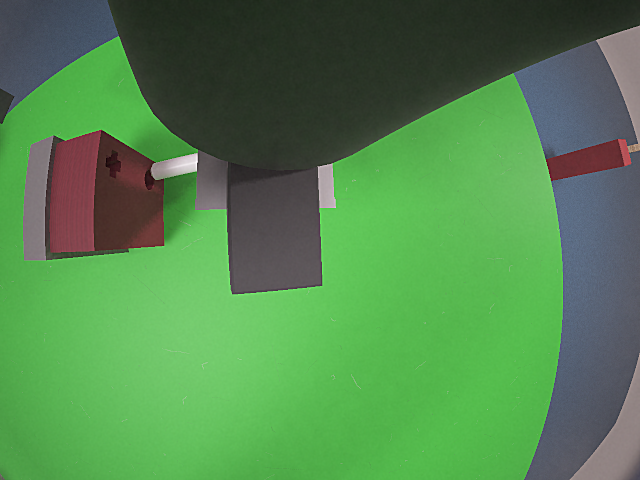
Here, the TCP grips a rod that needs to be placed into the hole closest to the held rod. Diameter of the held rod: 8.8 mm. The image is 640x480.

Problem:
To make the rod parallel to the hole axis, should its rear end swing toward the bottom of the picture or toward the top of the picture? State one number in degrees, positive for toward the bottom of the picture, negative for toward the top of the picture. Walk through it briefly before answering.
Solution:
Tip at [153, 172]
20 mm back along its center line: [187, 164]
If it were straight, that would be at [188, 168]
The difference has a component of 3.9 px toward the top of the picture
At about 2.02 px/mm, that's 3.9 / 2.02 = 1.9 mm
Its rear end leans asin(1.9 / 20) = 5° that way, so its tip points toward the bottom of the picture
=> 5
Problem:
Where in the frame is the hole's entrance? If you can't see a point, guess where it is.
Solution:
[149, 179]
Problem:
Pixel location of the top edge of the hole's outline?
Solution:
[149, 170]
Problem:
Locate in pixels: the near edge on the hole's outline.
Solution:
[145, 180]
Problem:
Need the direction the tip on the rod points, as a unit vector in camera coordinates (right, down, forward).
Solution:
[-0.99, 0.14, -0.09]
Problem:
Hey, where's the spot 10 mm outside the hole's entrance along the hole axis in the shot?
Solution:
[166, 177]
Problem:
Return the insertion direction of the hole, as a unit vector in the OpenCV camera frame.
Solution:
[-0.99, 0.05, -0.11]
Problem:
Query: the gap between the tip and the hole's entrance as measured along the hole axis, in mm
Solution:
2.4 mm
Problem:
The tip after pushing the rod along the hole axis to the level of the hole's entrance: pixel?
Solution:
[149, 172]
